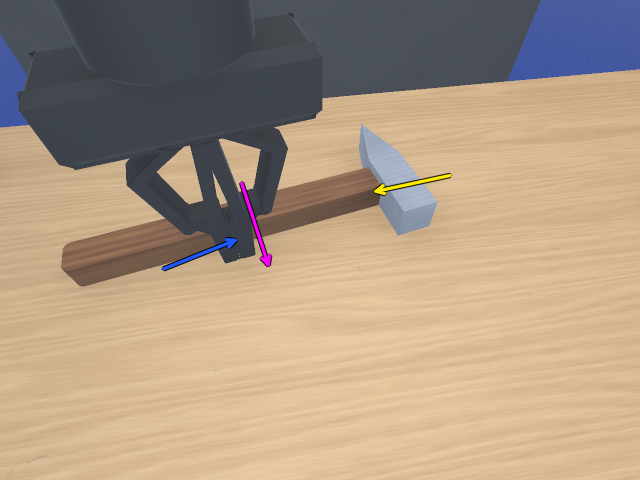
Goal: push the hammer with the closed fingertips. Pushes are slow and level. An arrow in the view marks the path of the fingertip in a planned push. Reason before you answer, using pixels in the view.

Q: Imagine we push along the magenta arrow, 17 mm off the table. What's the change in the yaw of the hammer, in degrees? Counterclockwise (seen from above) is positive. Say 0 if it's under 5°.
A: Center of mass: [373, 186]
Path: [241, 183] to [268, 264]
Looking along the push, its line passes 99 mm right of the center of mass.
Pushing on the right turns it counterclockwise.
Answer: 35
